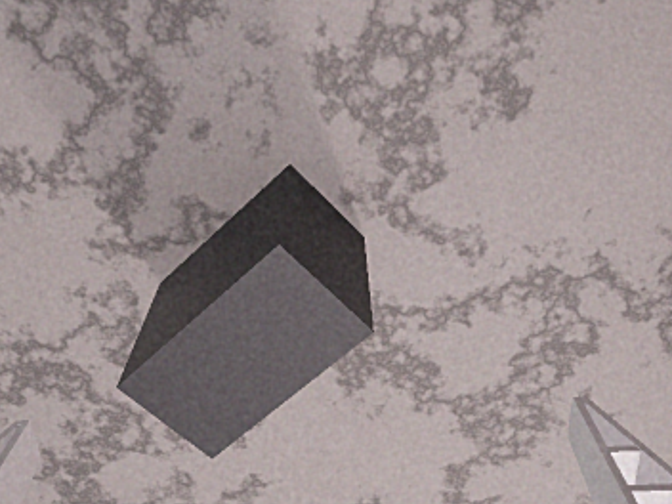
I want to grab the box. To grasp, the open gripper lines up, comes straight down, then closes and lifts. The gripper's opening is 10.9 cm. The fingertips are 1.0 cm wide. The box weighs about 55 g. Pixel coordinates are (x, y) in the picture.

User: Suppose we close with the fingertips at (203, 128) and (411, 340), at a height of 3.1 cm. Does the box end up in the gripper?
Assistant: Yes.
